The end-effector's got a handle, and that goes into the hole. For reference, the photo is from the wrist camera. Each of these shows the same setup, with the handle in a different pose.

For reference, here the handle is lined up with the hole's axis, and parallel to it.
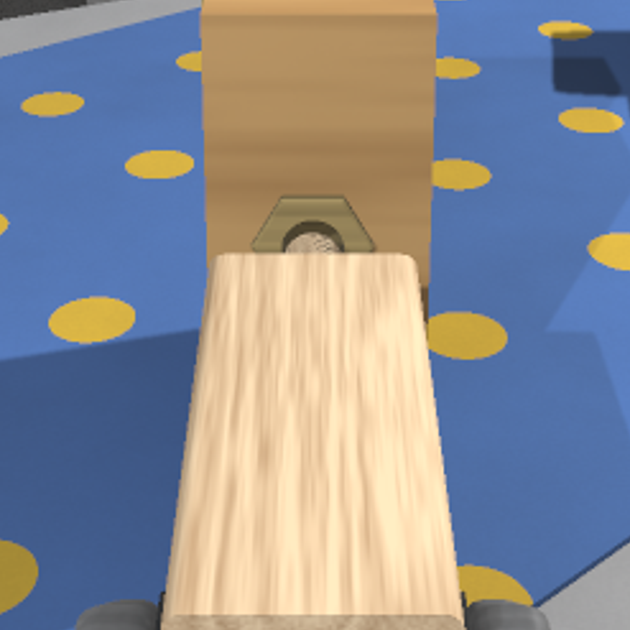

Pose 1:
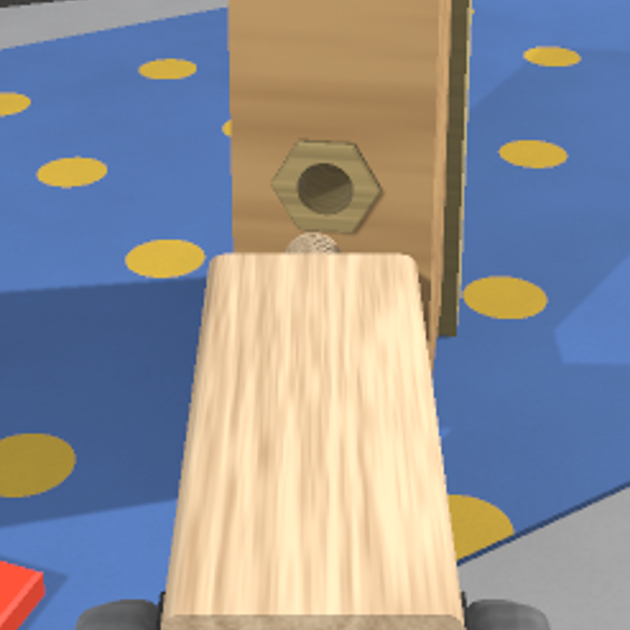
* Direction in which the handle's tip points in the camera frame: [0.00, -0.32, 0.95]

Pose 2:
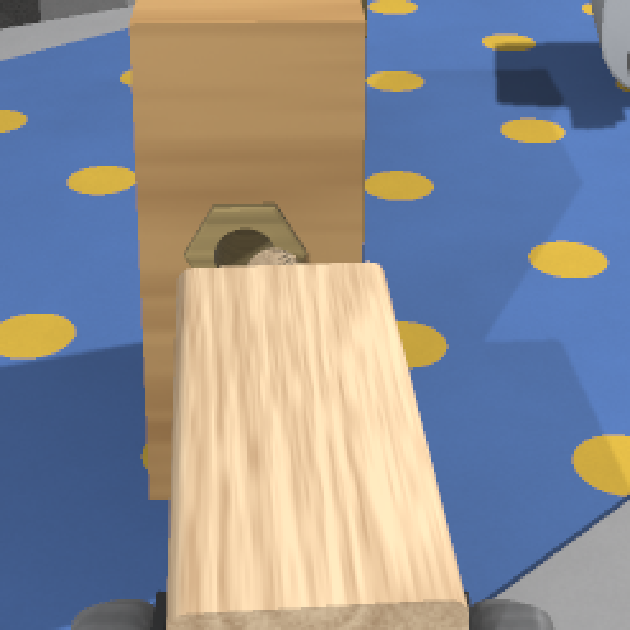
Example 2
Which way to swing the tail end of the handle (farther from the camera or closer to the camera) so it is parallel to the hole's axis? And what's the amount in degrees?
Farther, 1 degree
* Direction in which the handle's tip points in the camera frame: [-0.07, -0.29, 0.95]

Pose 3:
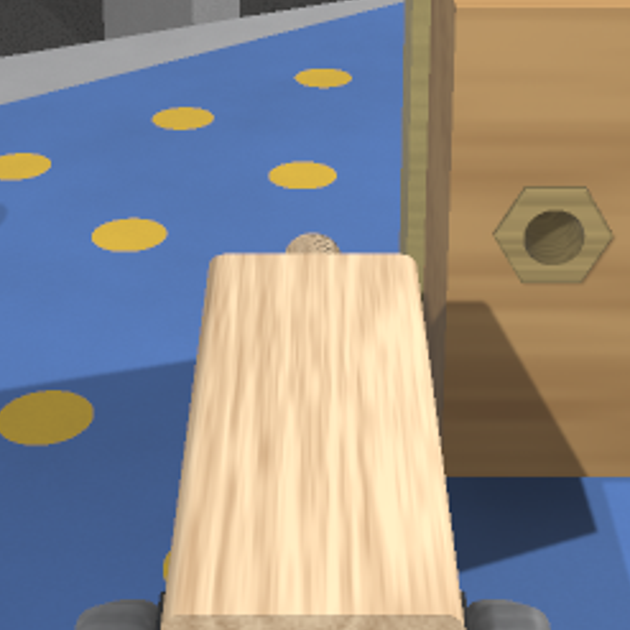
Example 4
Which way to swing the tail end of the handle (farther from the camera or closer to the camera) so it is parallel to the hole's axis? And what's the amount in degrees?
Closer, 2 degrees
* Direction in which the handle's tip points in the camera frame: [0.00, -0.32, 0.95]

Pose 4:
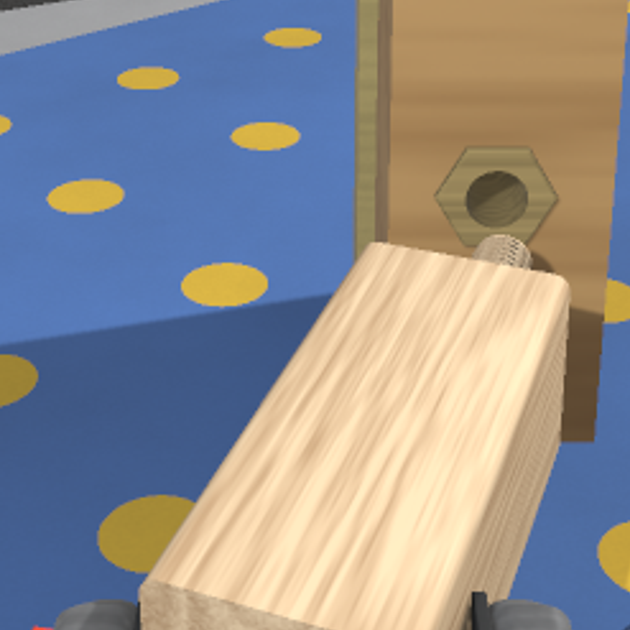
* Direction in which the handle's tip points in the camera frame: [0.35, -0.33, 0.87]
